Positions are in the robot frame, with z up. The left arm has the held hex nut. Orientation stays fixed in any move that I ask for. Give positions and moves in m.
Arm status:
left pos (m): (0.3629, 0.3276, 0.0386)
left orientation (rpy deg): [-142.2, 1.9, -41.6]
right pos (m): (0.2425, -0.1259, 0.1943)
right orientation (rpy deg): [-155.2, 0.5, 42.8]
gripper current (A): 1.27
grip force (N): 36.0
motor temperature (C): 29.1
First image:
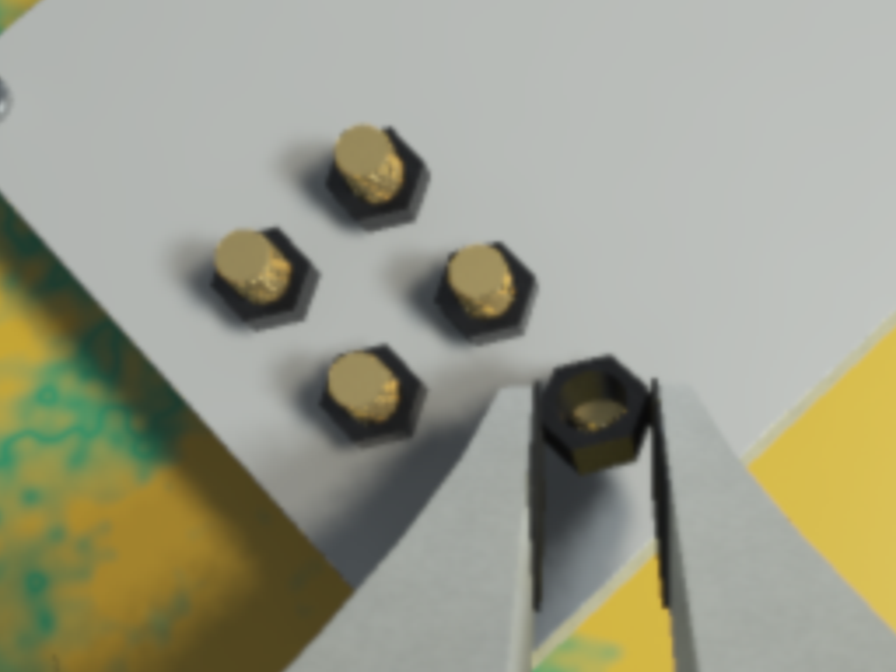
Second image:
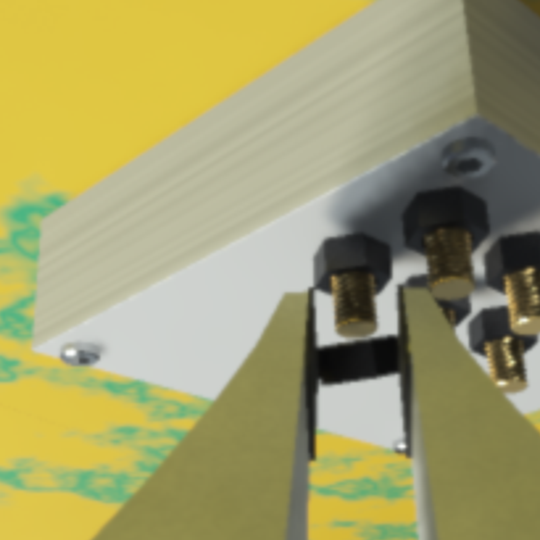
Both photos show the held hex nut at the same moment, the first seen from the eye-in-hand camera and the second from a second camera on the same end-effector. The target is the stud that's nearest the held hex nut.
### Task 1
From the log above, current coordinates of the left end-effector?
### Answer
(0.3629, 0.3276, 0.0386)
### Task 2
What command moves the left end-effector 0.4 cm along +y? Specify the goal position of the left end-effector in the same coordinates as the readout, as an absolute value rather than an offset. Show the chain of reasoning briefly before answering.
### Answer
Now at (0.3629, 0.3276, 0.0386)
Move by (0.0000, 0.0040, 0.0000)
x: 0.3629 + 0.0000 = 0.3629
y: 0.3276 + 0.0040 = 0.3316
z: 0.0386 + 0.0000 = 0.0386
=> (0.3629, 0.3316, 0.0386)
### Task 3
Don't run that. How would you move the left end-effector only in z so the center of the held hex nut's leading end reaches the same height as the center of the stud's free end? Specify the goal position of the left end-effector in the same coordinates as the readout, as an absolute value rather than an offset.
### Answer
(0.3629, 0.3276, 0.0356)
